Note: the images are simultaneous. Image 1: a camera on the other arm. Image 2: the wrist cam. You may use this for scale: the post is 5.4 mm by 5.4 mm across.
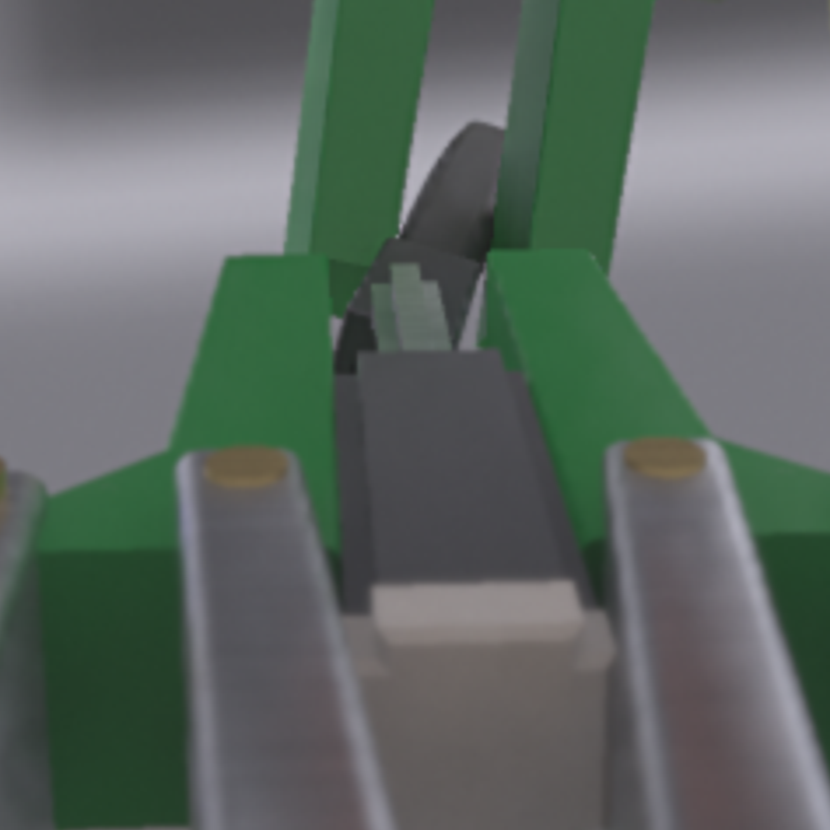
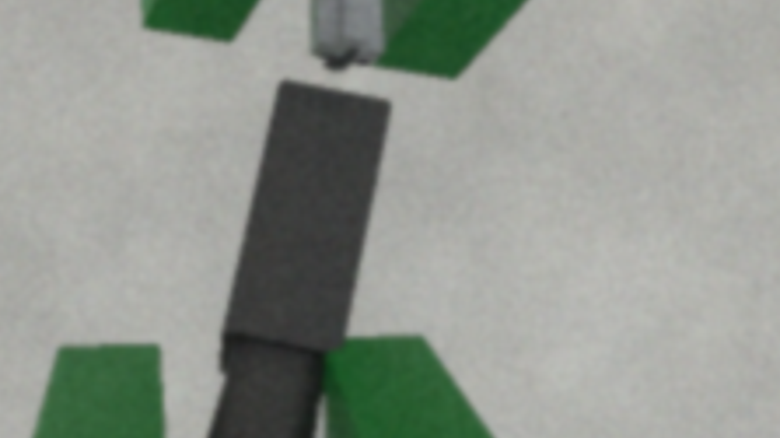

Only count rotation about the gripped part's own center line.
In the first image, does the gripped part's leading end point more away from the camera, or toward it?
Toward
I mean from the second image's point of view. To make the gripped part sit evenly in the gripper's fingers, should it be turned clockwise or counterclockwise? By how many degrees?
0.3 degrees counterclockwise
